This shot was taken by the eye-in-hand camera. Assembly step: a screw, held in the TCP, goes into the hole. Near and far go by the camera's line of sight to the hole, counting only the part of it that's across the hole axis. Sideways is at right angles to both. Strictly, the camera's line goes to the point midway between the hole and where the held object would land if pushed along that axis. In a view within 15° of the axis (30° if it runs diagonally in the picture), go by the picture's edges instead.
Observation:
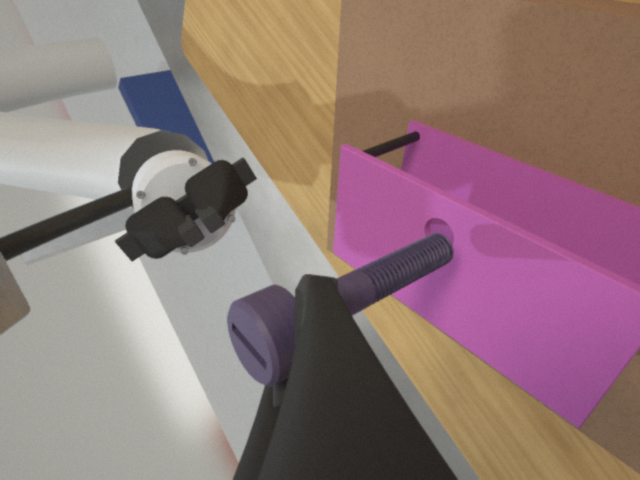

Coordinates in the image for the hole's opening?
(438, 234)

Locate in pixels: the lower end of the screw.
(440, 248)

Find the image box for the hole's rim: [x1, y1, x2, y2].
[424, 217, 453, 250]

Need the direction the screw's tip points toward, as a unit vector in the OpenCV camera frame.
[0.76, -0.29, 0.58]

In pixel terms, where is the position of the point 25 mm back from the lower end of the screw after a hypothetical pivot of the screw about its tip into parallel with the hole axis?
(393, 278)

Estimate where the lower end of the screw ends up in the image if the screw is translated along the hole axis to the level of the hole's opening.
(455, 238)

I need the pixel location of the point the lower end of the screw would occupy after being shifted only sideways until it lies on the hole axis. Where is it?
(422, 244)

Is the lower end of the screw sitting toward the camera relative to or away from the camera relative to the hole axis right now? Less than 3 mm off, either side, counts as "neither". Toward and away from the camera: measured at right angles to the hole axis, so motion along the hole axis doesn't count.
toward

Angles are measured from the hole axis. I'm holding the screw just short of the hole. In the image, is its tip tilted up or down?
Down

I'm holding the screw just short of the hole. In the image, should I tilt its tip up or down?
Up

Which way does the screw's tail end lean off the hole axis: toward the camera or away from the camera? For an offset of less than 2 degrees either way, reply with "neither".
toward
